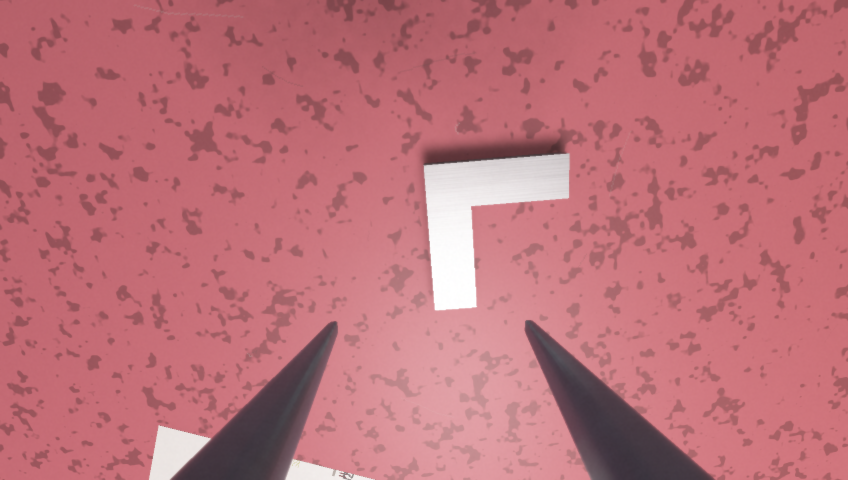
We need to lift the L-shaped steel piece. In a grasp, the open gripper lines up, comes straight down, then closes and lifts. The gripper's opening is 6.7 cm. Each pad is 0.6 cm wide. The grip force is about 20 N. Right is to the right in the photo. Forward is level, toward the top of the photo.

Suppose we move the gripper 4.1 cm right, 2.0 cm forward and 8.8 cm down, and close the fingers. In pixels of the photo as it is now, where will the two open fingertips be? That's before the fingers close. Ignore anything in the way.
(442, 217) and (566, 217)

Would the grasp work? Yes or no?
No

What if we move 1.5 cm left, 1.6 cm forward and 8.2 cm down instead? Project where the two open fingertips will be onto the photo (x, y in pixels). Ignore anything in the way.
(336, 227) and (462, 226)

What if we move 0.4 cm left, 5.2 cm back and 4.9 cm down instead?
(354, 375) and (488, 374)

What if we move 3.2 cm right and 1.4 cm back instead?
(428, 360) and (610, 359)

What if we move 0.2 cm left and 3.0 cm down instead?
(346, 294) and (503, 293)

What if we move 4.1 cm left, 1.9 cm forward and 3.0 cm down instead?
(248, 250) and (410, 249)

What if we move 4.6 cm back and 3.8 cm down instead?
(358, 378) and (500, 377)

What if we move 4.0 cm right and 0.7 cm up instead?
(451, 336) and (646, 334)
